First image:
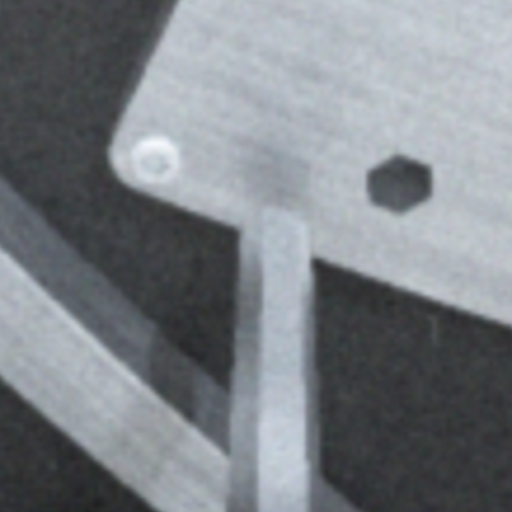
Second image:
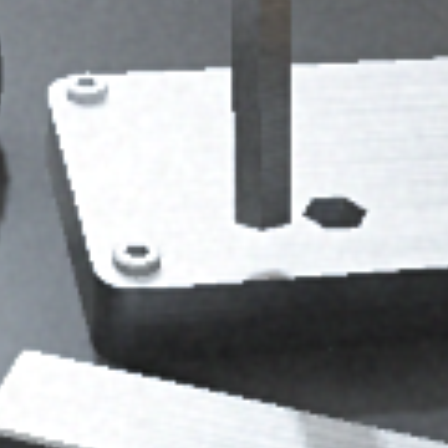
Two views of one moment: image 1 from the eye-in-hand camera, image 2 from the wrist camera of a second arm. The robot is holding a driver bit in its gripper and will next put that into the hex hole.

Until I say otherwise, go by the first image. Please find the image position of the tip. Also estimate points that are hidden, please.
(275, 233)
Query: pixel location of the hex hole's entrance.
(399, 184)
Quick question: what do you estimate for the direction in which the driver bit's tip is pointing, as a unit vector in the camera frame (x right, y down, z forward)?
[0.00, -0.25, 0.97]
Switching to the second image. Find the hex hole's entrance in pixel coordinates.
(335, 212)
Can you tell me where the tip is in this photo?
(263, 218)
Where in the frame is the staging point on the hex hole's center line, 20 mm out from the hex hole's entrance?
(348, 82)
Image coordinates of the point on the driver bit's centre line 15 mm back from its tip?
(262, 110)
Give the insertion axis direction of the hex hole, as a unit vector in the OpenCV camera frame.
[-0.06, 0.88, 0.48]
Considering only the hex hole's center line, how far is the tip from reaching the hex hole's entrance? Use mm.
5.8 mm
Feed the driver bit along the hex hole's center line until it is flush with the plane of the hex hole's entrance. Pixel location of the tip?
(260, 257)
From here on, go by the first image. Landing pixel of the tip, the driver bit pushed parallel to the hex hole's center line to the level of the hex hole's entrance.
(275, 206)
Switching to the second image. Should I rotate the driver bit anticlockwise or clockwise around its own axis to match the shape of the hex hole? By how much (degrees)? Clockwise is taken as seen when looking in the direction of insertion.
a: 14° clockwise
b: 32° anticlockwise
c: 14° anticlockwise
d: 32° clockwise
a
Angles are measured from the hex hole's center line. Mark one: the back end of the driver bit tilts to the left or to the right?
left
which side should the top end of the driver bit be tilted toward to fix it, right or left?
right
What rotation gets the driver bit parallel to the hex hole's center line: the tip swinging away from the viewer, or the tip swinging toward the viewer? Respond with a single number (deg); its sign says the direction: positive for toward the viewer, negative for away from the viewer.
-5
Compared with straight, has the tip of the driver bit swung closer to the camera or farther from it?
closer
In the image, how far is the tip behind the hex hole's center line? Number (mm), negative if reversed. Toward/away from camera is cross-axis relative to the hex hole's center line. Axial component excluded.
-12.2
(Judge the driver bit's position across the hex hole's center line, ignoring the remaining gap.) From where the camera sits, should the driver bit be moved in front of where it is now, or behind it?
behind
